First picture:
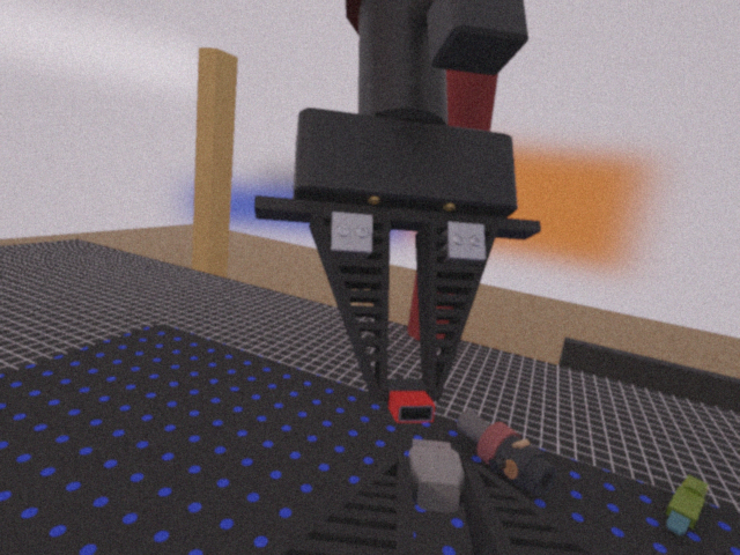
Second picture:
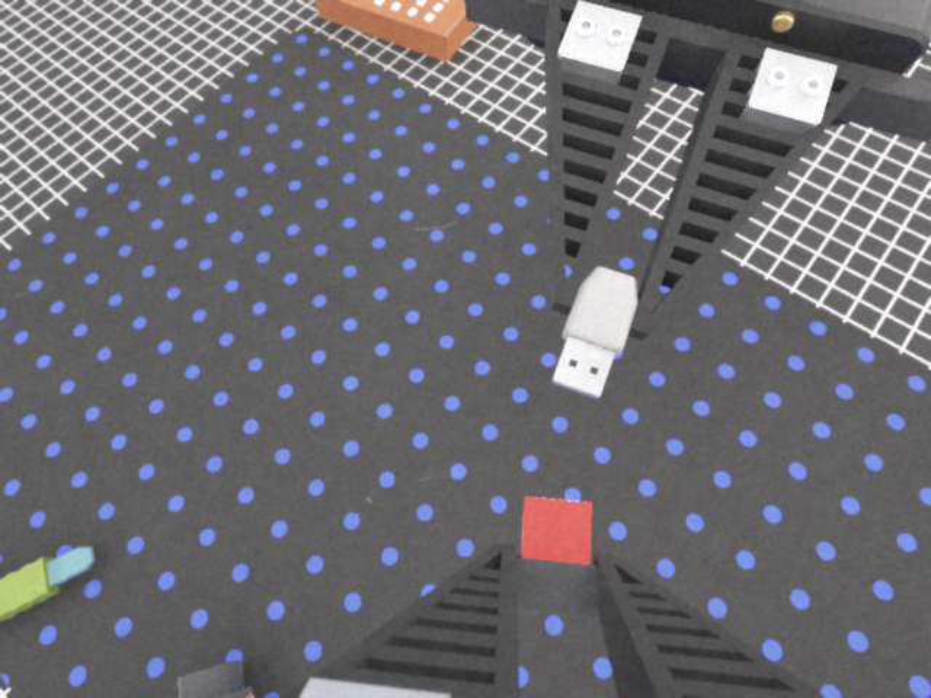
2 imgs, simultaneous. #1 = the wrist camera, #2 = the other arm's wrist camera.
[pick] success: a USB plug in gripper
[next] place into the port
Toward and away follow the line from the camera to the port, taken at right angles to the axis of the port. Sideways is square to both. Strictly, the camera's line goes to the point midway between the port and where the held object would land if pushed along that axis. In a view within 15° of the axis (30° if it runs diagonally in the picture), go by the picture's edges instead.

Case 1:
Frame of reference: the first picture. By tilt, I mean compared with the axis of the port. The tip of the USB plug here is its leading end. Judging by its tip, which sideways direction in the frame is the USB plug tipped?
Right
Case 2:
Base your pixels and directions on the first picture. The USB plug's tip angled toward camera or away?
away
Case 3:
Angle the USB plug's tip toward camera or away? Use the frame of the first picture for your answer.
toward
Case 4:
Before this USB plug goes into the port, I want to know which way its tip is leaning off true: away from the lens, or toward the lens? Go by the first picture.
Away from the lens
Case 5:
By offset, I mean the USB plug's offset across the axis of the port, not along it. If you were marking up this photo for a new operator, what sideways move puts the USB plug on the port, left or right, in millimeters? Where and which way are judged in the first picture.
Right, 2 mm
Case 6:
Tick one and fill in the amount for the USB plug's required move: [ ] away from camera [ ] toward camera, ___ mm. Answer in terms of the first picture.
Away from camera, 3 mm
